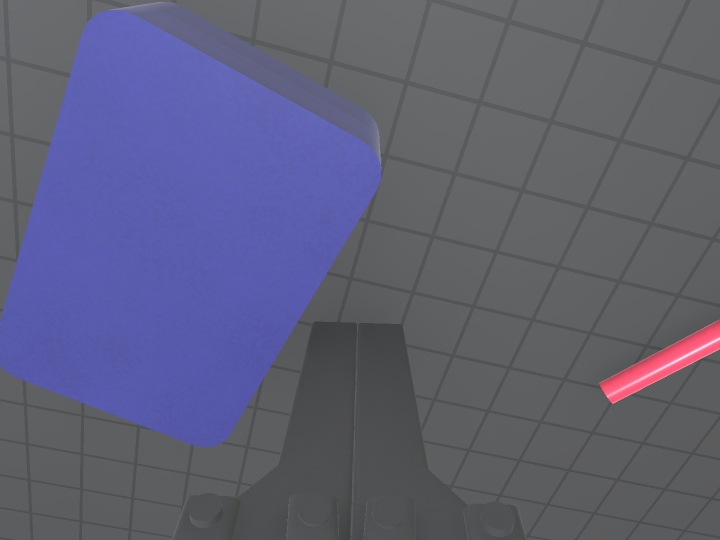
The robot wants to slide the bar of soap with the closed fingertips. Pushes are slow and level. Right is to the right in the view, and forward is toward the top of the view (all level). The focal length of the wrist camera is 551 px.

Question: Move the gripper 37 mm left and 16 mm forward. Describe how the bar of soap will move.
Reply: It slides, and turns clockwise by about 30° (seen from above).

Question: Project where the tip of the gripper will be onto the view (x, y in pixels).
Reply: [188, 303]

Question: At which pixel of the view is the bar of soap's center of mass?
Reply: [187, 246]

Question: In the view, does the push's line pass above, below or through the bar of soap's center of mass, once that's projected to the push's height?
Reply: Below it
